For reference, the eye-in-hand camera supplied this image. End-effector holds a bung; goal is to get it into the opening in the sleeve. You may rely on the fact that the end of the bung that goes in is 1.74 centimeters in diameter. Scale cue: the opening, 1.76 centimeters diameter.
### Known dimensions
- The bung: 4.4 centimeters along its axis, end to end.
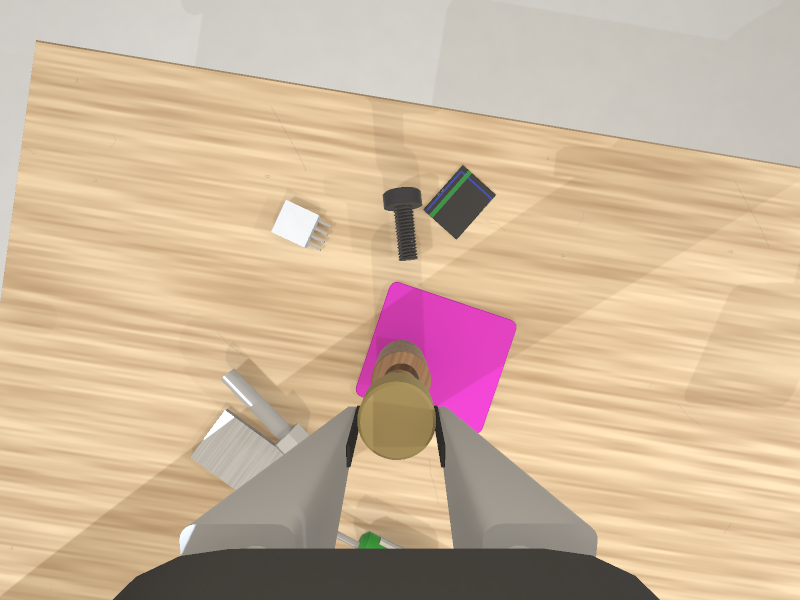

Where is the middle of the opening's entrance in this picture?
(401, 381)
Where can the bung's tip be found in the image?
(399, 389)
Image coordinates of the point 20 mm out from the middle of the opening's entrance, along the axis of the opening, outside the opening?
(401, 390)
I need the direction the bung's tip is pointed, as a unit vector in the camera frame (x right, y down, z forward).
[0.00, -0.02, 1.00]
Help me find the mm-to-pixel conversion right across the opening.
2.0
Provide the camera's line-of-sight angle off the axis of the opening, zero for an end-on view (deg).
12
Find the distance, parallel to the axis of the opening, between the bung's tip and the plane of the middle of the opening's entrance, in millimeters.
Can't tell exactly when looking along the axis: probably 28 to 50 mm. A look from the side would help.
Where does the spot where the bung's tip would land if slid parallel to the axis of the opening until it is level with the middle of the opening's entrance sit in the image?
(399, 374)
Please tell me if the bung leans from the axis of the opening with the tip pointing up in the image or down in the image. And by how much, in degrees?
0 degrees
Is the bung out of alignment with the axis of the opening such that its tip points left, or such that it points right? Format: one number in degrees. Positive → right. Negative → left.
1
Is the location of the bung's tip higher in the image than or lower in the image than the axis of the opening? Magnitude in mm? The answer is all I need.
3.4 mm higher
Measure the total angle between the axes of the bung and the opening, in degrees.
1
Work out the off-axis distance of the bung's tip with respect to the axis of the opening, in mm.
3.5
